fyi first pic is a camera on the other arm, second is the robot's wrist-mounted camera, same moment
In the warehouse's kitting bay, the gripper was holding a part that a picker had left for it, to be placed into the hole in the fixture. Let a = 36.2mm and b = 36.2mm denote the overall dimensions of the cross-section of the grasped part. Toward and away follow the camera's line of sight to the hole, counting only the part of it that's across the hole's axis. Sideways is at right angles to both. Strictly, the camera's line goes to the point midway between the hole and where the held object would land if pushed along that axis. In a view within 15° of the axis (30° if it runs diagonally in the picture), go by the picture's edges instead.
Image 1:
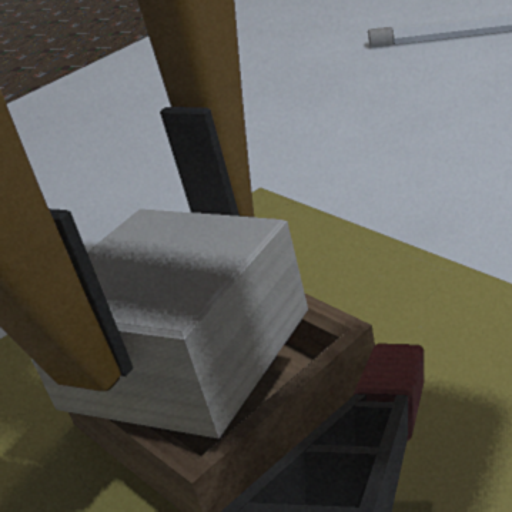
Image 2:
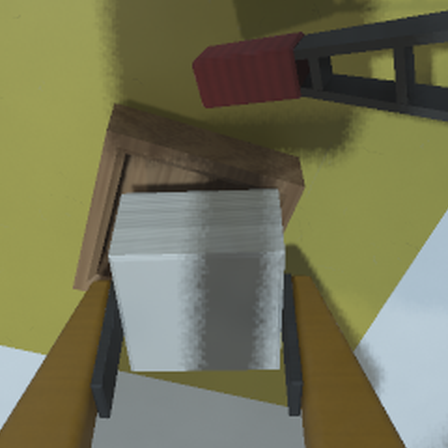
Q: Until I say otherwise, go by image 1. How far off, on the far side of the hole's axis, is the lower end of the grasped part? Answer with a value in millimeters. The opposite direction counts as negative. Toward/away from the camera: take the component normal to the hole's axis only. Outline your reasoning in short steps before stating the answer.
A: Image 1: leading end at (191, 359), hole at (215, 349)
Image 2: leading end at (203, 251), hole at (181, 241)
Let g be the gap along the axis, d the offset away from image 1's camera, and s the offset to the right in image 1
s ≈ -5.0 mm
In image 1 it looks -0.2 mm out along the axis: 0.77 g + 0.64 d + 0.01 s = -0.2
In image 2 it looks 5.8 mm across the axis (right is positive): -0.63 d - 0.78 s = 5.8
Solving: g = 2.3 mm, d = -3.0 mm
=> -3.0
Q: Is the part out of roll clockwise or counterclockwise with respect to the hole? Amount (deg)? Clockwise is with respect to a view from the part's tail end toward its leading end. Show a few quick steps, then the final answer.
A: Across its leading end, its midline runs from (139, 423) to (235, 306)
Matched to the hole, that would run from (116, 414) to (255, 312)
So it's rolled about 20° counterclockwise
=> counterclockwise, 20°
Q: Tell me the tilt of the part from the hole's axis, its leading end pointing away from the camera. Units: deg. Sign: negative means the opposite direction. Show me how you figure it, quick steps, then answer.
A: If it were straight, the part would be seen about 50° from end-on
It's seen about 53° from end-on
Its tail end leans 53 - 50 = 3° away from the camera, so its leading end points toward the camera
=> -3
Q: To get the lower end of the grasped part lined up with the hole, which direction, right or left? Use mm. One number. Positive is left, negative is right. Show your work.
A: Leading end at (191, 359), hole at (215, 349)
Gap along the axis ≈ 2.3 mm
Pushed straight in, it lands at (194, 367)
Its miss has a component of 25.7 px left
Scale that way ≈ 5.11 px/mm
Offset = 25.7 / 5.11 = 5.0 mm
=> -5.0
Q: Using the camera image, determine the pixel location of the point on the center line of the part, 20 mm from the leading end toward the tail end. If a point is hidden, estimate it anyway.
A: (164, 281)
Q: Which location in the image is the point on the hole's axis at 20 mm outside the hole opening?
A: (193, 275)
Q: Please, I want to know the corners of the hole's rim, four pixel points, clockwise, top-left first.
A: (88, 369), (229, 276), (338, 330), (198, 448)
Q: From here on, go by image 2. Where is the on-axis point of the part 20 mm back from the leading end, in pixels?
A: (201, 305)
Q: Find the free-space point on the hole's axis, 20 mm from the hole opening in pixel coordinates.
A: (177, 291)
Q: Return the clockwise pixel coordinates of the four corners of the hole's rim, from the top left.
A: (124, 157), (276, 199), (227, 310), (95, 278)
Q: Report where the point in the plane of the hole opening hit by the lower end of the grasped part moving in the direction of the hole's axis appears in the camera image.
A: (203, 245)
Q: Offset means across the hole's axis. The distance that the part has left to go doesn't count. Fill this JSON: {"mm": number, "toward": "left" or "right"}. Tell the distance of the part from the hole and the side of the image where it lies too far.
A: {"mm": 5.8, "toward": "right"}
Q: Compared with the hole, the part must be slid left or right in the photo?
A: Left
